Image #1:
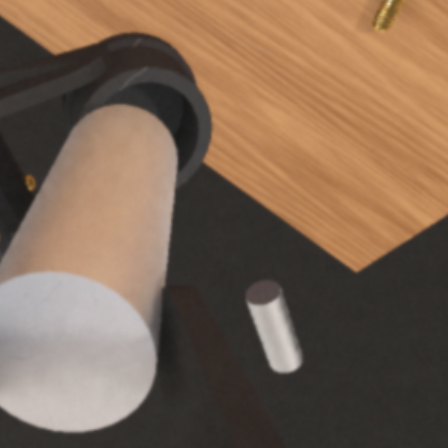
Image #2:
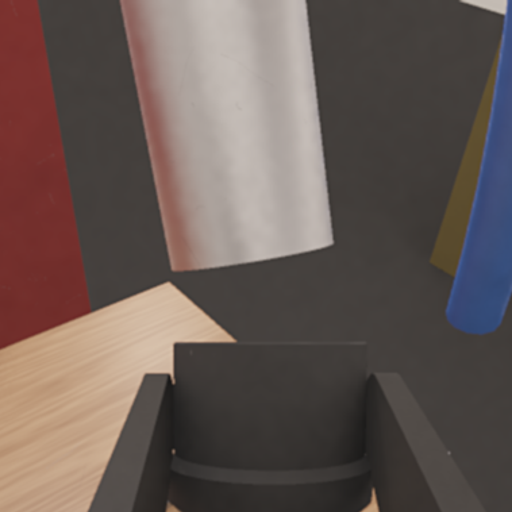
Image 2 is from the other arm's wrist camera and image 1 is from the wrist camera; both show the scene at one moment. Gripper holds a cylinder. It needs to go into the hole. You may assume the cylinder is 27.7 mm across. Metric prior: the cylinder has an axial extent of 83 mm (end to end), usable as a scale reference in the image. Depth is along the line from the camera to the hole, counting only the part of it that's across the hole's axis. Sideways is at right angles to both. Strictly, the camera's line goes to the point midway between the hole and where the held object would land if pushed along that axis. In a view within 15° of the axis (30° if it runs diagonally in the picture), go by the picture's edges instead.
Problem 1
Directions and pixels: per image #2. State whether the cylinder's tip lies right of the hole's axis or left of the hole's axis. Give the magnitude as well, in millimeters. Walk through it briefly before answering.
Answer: Tip at (251, 256), hole at (269, 341)
Gap along the axis ≈ 14.6 mm
Pushed straight in, it lands at (251, 341)
Its miss has a component of 17.8 px left
Scale that way ≈ 5.56 px/mm
Offset = 17.8 / 5.56 = 3.2 mm
=> left, 3.2 mm
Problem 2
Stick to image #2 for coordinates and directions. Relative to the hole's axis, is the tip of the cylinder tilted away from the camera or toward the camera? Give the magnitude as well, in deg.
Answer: away, 11 deg
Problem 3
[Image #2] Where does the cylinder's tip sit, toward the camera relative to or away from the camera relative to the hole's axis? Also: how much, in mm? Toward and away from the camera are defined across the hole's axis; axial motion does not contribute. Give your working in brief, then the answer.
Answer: Image #2: tip at (251, 256), hole at (269, 341)
Image #1: tip at (119, 162), hole at (143, 137)
Let g be the gap along the axis, d the offset away from image #2's camera, and s the offset to the right in image #2
s ≈ -3.2 mm
In image #2 it looks 14.6 mm out along the axis: 1.0 g = 14.6
In image #1 it looks -7.6 mm across the axis (right is positive): 1.0 d - 0.03 s = -7.6
Solving: g = 14.6 mm, d = -7.7 mm
=> toward, 7.7 mm
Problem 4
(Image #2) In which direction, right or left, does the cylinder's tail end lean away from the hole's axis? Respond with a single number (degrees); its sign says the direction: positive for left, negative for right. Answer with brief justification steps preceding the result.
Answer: Tip at (251, 256)
30 mm back along its center line: (221, 61)
If it were straight, that would be at (252, 71)
The difference has a component of 28.7 px left
At about 6.2 px/mm, that's 28.7 / 6.2 = 4.6 mm
Its tail end leans asin(4.6 / 30) = 9° that way, so its tip points right
=> 9
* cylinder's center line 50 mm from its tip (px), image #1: (91, 253)
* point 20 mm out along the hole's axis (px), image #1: (157, 169)
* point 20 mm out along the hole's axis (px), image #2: (269, 231)
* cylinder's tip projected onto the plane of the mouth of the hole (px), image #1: (111, 140)
